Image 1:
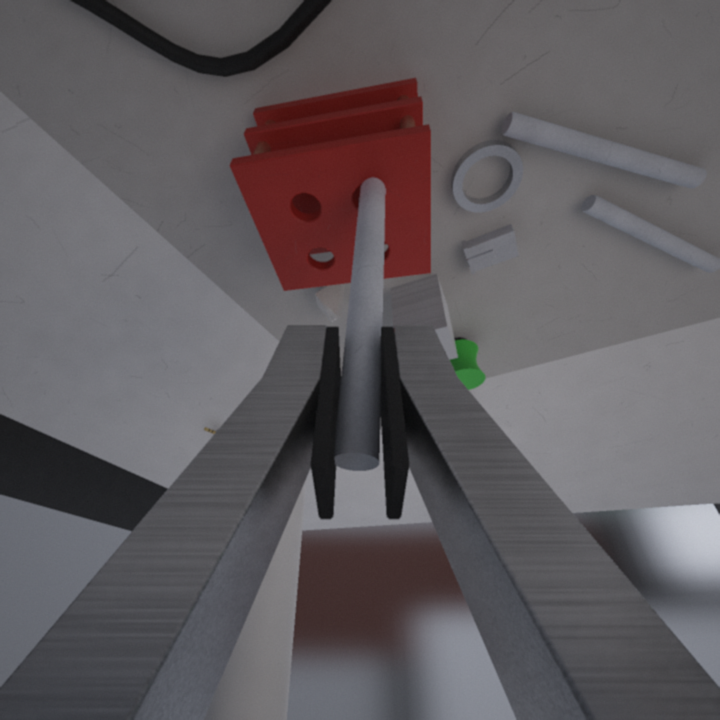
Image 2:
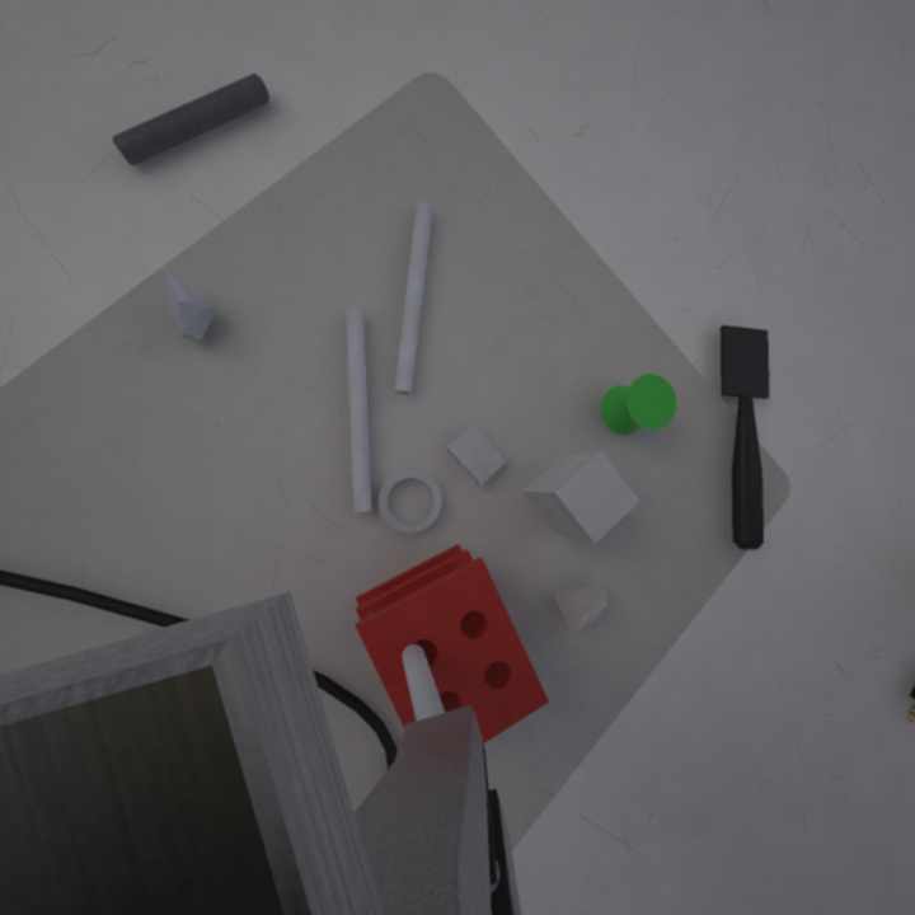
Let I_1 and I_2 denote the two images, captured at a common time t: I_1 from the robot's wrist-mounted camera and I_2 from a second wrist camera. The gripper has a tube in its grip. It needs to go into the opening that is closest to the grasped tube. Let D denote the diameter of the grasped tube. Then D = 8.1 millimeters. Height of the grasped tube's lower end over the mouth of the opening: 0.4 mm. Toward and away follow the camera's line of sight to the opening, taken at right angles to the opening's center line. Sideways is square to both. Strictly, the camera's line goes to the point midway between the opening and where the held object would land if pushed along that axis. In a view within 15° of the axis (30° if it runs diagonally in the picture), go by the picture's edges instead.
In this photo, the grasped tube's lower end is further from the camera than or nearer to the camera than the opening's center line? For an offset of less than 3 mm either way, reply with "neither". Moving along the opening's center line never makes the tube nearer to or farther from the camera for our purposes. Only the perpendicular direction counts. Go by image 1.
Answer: nearer

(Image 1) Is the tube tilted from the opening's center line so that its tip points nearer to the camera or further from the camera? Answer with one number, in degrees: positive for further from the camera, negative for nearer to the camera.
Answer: 1

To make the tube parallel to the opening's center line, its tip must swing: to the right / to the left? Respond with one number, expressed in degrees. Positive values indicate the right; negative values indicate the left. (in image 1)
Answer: -3

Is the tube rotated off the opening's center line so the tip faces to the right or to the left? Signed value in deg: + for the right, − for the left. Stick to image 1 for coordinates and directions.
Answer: 3

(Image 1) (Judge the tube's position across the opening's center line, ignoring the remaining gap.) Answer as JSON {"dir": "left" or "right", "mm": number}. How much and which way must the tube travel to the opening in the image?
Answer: {"dir": "left", "mm": 2}

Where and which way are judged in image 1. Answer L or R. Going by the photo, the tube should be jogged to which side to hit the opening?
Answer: L
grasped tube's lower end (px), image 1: (373, 188)
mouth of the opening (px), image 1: (368, 198)
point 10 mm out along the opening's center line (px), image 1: (368, 215)
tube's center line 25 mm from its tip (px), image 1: (370, 232)
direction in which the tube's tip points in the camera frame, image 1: [0.05, -0.79, 0.61]
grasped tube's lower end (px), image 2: (412, 654)
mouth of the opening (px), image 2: (423, 654)
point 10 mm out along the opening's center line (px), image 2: (427, 664)
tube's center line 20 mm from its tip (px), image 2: (419, 679)
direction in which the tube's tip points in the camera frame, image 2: [-0.21, 0.01, 0.98]
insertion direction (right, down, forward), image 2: [-0.21, 0.06, 0.98]
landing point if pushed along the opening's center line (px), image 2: (412, 654)
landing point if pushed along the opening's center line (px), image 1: (373, 188)

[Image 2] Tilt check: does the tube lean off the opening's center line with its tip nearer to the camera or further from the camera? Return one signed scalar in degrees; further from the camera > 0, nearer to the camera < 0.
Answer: -3

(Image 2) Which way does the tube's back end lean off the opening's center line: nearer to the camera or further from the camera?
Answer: further
